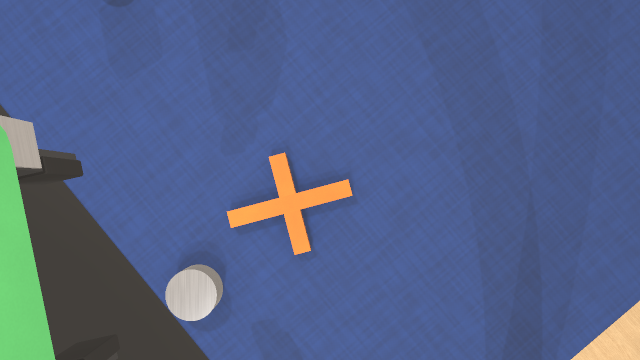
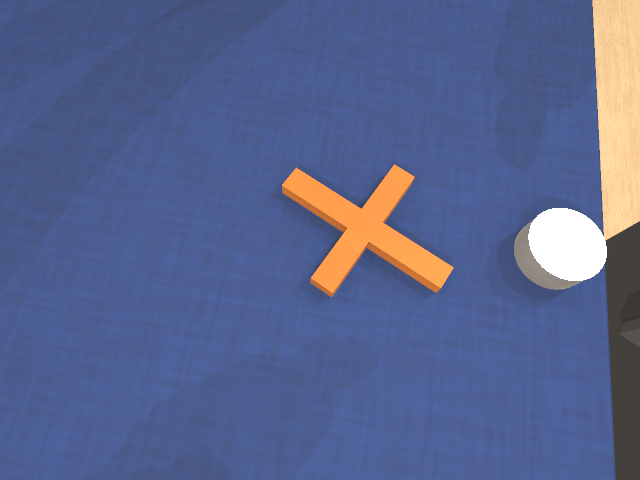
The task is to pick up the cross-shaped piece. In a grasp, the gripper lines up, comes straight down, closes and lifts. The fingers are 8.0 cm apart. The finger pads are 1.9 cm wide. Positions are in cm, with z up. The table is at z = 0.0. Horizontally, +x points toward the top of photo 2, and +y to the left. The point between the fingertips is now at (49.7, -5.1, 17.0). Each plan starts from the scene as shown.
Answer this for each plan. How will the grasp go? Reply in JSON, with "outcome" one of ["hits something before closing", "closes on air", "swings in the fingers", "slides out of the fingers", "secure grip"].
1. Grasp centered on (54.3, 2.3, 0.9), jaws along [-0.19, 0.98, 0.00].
{"outcome": "secure grip"}
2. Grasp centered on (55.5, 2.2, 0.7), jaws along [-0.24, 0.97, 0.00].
{"outcome": "secure grip"}
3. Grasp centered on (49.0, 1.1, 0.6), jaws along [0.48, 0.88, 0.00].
{"outcome": "hits something before closing"}
